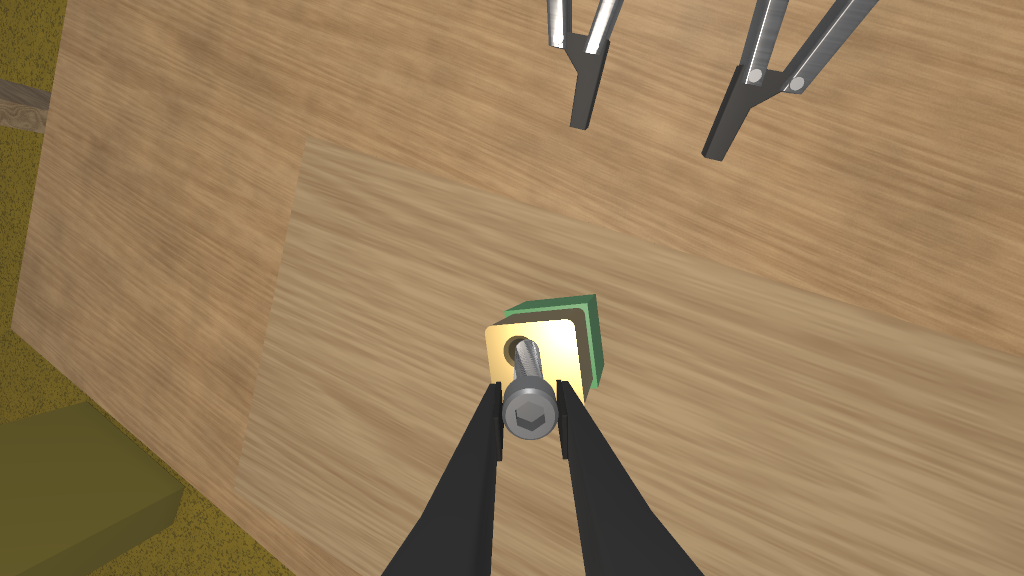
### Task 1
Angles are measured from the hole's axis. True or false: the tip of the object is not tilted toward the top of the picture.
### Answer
False
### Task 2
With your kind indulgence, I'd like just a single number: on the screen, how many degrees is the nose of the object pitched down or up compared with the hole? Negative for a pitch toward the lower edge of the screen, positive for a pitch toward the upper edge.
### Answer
+6°
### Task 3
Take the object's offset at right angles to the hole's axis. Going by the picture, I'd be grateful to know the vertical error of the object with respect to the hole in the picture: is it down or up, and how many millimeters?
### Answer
Up, 2.4 mm
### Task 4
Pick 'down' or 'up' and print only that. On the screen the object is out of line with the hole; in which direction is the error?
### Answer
up
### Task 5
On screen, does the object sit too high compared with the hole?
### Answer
Yes
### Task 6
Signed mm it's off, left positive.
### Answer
-5.2 mm
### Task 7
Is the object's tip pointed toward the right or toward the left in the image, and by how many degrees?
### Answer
Toward the left, 16°
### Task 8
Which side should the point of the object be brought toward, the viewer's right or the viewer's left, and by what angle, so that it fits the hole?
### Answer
The viewer's right, 16°
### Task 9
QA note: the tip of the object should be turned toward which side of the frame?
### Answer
Right
